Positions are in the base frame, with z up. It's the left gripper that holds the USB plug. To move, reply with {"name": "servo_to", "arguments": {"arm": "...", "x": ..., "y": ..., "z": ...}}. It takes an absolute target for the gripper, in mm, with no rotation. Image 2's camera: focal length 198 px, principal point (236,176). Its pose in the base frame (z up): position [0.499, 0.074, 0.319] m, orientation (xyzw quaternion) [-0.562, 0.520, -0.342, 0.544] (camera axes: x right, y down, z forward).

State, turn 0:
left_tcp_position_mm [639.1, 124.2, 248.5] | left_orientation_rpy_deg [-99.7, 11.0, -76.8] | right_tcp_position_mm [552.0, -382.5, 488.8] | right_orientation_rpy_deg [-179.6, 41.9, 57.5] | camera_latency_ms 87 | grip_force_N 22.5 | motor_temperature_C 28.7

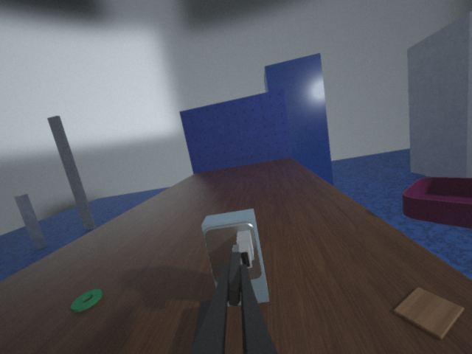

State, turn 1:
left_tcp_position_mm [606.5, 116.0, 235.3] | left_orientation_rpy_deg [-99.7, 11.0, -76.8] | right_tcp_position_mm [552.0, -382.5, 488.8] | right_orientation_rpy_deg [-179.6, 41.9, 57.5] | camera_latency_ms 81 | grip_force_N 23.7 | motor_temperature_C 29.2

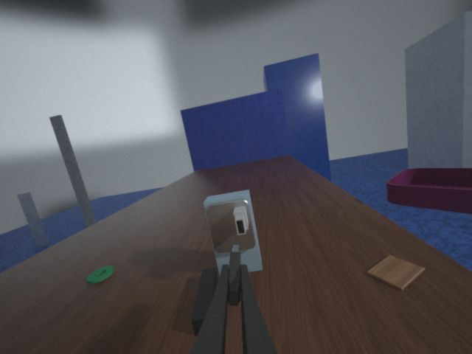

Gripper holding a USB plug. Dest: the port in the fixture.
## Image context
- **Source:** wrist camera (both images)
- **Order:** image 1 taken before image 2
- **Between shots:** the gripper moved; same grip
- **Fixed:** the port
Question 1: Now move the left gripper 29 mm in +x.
{"name": "servo_to", "arguments": {"arm": "left", "x": 635.5, "y": 116.0, "z": 235.3}}

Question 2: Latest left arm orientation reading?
[-99.7, 11.0, -76.8]

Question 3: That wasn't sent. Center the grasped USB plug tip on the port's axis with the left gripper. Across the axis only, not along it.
{"name": "servo_to", "arguments": {"arm": "left", "x": 607.1, "y": 112.8, "z": 238.4}}
